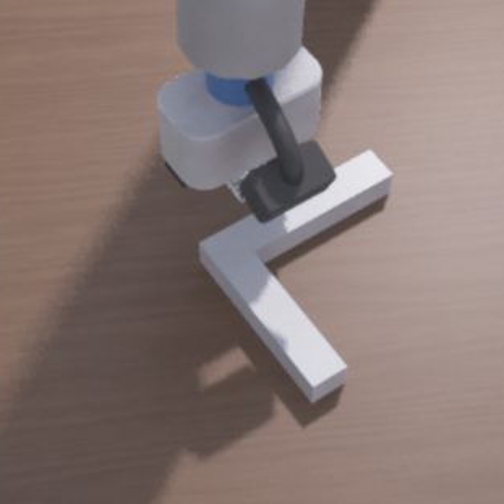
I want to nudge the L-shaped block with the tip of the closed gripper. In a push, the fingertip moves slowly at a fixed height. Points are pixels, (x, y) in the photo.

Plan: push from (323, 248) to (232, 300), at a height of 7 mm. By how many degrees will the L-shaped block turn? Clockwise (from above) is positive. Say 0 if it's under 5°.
0

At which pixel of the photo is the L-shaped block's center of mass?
(291, 261)

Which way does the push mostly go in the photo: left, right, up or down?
left
